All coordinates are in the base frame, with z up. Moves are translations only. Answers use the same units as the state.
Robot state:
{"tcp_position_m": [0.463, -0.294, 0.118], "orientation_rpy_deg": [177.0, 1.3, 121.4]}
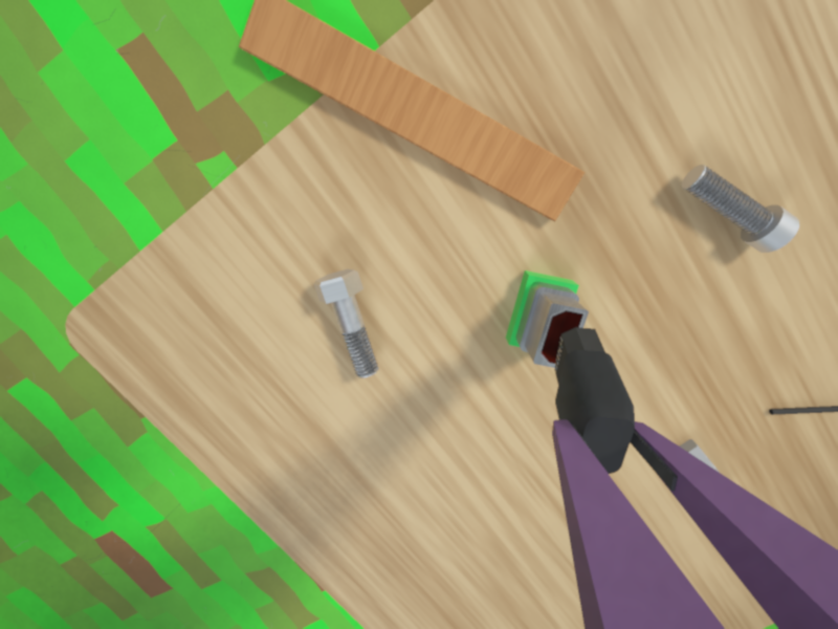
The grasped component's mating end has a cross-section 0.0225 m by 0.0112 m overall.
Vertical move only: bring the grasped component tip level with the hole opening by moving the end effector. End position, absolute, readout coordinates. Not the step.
[0.463, -0.294, 0.101]
